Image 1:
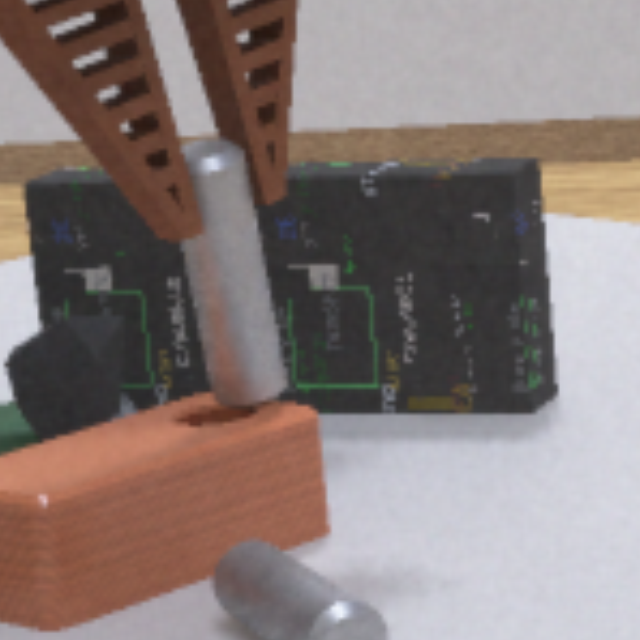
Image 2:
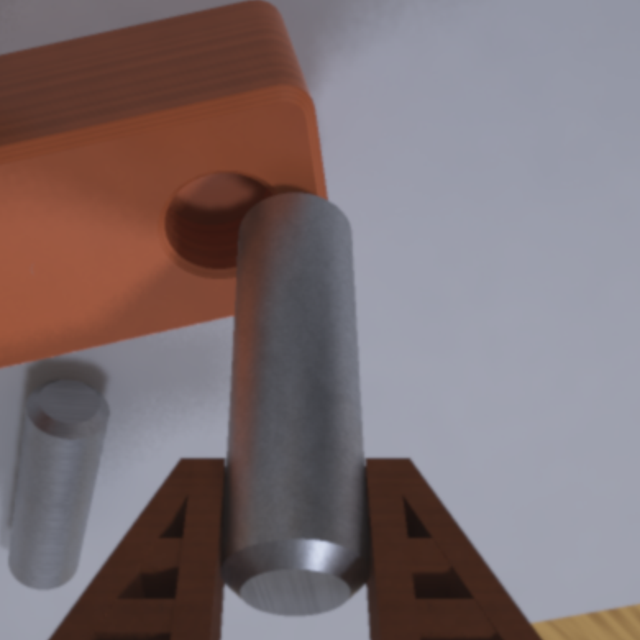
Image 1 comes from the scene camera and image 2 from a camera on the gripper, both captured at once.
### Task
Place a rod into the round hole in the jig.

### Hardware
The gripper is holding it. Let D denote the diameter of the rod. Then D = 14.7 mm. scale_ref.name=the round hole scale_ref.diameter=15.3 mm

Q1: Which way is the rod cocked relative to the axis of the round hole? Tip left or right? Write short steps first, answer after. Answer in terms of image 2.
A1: Tip at (295, 226)
50 mm back along its center line: (295, 576)
If it were straight, that would be at (385, 541)
The difference has a component of 95.7 px left
At about 10.44 px/mm, that's 95.7 / 10.44 = 9.2 mm
Its tail end leans asin(9.2 / 50) = 11° that way, so its tip points right
=> Right
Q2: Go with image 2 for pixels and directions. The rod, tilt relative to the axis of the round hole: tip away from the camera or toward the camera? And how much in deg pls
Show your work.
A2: If it were straight, the rod would be seen about 37° from end-on
It's seen about 42° from end-on
Its tail end leans 42 - 37 = 5° away from the camera, so its tip points toward the camera
=> Toward, 5°
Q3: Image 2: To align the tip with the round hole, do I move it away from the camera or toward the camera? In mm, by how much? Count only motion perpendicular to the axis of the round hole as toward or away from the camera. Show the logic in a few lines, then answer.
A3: Image 2: tip at (295, 226), round hole at (223, 227)
Image 1: tip at (251, 398), round hole at (212, 414)
Let g be the gap along the axis, d the offset away from image 2's camera, and s the offset to the right in image 2
s ≈ 9.1 mm
In image 2 it looks 1.5 mm out along the axis: 0.59 g + 0.8 d - 0.05 s = 1.5
In image 1 it looks 2.3 mm out along the axis: 0.97 g - 0.16 d + 0.16 s = 2.3
Solving: g = 1.1 mm, d = 1.6 mm
=> Toward, 1.6 mm
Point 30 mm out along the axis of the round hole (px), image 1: (195, 261)
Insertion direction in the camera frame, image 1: [0.09, 0.95, 0.31]
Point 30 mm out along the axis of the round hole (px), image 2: (255, 391)
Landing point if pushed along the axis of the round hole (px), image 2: (293, 220)
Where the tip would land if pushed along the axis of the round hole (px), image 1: (251, 404)
